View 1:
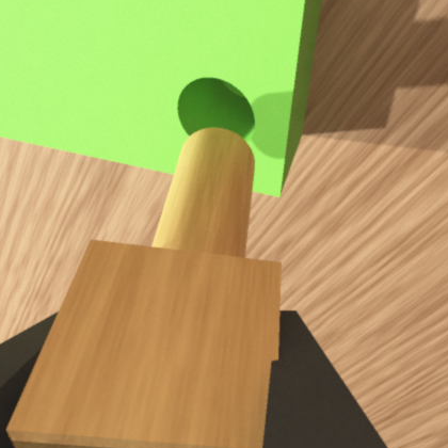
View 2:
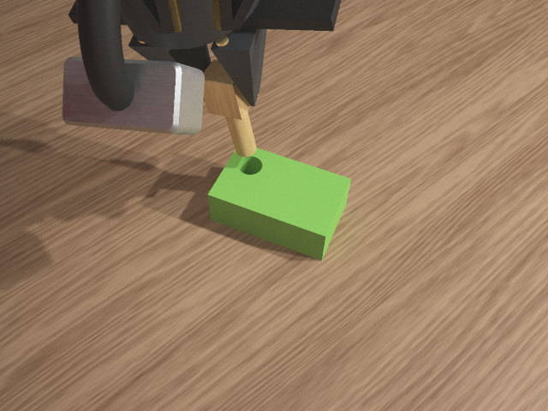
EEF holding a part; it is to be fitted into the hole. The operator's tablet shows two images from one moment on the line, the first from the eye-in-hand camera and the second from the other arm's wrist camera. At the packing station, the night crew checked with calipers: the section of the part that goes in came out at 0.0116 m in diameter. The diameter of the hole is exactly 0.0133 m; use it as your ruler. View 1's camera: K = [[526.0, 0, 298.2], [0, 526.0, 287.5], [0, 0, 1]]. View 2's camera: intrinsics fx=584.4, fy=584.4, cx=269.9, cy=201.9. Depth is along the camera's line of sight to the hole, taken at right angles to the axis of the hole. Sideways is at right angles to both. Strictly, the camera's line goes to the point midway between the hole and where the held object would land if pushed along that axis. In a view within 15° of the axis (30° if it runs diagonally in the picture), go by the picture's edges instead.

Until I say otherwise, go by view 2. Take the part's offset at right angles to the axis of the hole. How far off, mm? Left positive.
2.1 mm
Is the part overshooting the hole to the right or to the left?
left
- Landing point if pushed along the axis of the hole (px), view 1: (234, 132)
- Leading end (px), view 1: (218, 161)
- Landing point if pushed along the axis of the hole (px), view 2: (246, 160)
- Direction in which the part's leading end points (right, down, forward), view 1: [0.00, -0.70, 0.71]
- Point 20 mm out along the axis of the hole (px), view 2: (249, 140)
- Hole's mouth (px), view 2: (250, 165)
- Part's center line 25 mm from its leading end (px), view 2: (236, 115)
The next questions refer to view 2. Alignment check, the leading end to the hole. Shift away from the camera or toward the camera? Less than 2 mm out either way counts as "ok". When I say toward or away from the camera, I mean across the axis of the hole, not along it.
Toward
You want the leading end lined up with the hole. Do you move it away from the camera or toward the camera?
Toward
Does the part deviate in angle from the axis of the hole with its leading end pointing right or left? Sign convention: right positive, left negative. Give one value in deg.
10
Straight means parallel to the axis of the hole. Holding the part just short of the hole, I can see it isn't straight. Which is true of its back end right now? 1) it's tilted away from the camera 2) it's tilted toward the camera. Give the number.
1
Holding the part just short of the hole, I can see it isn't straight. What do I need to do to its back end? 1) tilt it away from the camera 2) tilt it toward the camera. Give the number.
2
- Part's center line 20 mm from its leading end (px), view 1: (201, 243)
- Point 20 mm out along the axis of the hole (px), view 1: (174, 182)
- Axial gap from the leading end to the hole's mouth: 9.6 mm
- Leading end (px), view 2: (246, 149)
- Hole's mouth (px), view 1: (215, 116)
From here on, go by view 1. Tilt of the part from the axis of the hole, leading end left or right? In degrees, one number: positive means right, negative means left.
-9
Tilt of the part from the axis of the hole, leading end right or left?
Left
